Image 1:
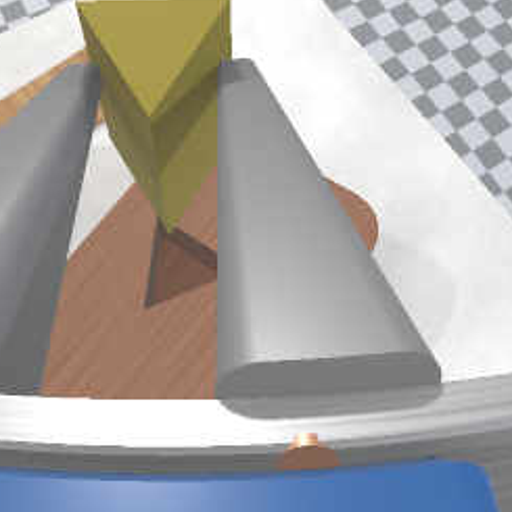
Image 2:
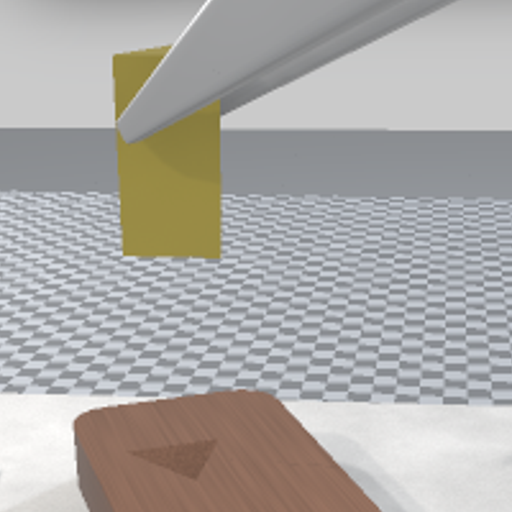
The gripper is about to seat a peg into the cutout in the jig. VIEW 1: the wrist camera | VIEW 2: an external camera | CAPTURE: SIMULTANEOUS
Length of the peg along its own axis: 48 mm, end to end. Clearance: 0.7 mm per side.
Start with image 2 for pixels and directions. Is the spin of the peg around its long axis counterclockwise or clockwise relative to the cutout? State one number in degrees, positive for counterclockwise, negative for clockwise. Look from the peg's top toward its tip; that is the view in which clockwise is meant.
+36
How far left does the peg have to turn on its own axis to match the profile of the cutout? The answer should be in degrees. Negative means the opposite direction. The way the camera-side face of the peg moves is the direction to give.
+36
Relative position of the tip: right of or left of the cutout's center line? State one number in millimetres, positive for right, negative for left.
+0.9
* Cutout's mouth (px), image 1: [180, 263]
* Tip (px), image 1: [170, 168]
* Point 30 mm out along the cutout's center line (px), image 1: [174, 221]
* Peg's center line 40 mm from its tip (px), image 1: [155, 64]
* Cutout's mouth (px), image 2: [180, 456]
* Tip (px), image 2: [176, 249]
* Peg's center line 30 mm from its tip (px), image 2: [172, 129]
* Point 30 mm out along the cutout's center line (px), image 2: [176, 357]
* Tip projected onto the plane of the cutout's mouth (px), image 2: [183, 456]
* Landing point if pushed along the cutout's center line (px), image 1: [184, 265]
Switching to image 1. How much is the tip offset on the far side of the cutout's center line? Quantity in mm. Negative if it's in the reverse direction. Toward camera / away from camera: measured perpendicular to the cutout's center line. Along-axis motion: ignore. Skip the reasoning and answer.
-0.6
